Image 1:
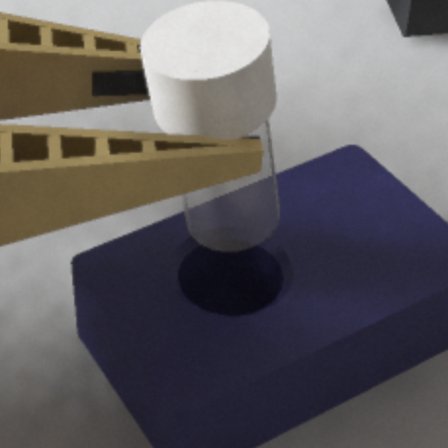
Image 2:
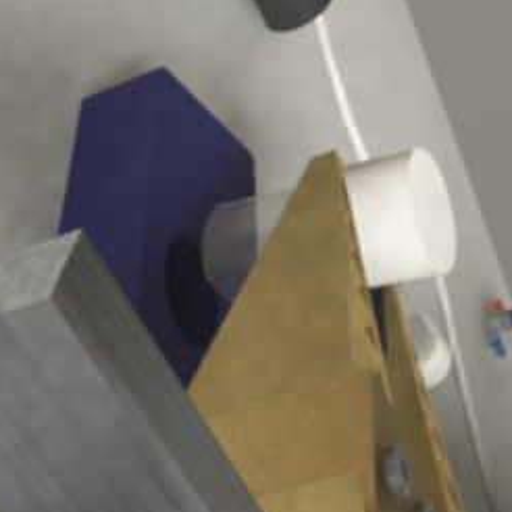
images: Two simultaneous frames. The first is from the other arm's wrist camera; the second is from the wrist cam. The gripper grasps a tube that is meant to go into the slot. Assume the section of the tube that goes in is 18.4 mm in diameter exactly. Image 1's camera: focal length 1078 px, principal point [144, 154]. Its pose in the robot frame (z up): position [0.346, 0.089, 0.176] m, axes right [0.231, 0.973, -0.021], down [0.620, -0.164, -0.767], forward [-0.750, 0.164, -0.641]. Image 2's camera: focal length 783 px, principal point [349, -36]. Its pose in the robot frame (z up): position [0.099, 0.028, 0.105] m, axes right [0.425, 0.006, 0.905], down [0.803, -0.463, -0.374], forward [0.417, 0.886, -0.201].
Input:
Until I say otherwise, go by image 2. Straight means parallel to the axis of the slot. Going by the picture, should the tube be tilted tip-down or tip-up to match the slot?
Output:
tip-down
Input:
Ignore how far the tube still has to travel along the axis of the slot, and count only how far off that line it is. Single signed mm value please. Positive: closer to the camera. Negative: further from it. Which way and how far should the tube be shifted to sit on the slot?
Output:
-2.0
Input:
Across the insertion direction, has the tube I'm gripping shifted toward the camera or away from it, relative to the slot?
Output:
It has shifted toward the camera.
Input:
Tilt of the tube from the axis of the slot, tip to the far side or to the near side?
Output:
far side
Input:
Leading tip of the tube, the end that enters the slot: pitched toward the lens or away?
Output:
Away
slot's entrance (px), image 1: [230, 269]
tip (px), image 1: [233, 220]
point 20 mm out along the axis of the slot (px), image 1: [233, 194]
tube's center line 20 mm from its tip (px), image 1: [221, 145]
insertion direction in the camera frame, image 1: [0.02, 0.77, 0.64]
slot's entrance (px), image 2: [199, 288]
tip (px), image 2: [225, 252]
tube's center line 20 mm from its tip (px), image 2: [313, 234]
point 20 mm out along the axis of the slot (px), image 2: [287, 258]
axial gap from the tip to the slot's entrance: 8.6 mm
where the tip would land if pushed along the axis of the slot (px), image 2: [188, 265]
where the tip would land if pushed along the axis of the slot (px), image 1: [232, 251]
